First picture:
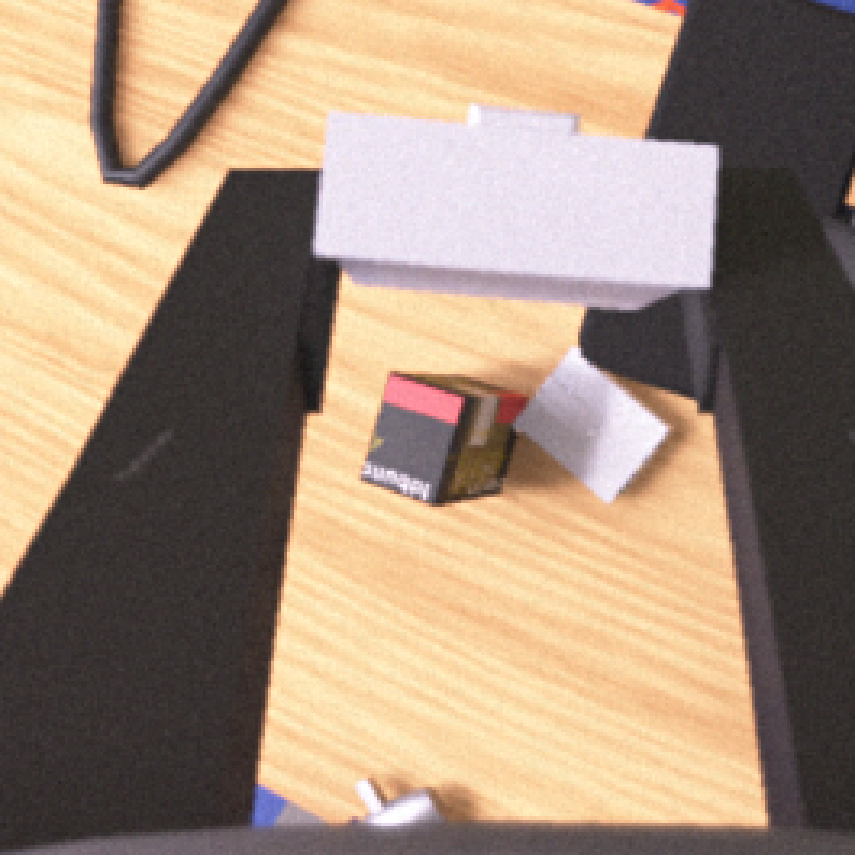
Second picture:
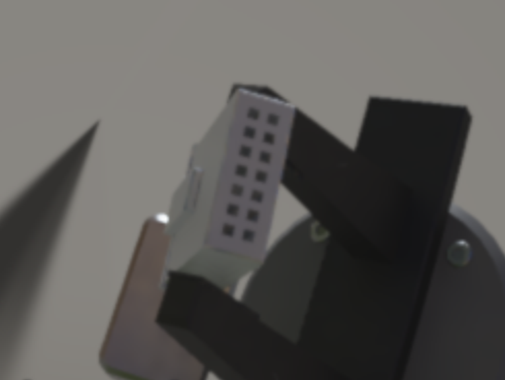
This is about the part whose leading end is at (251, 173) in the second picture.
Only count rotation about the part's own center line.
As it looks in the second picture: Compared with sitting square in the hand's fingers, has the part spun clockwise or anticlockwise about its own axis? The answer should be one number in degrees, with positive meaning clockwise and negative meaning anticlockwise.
-5
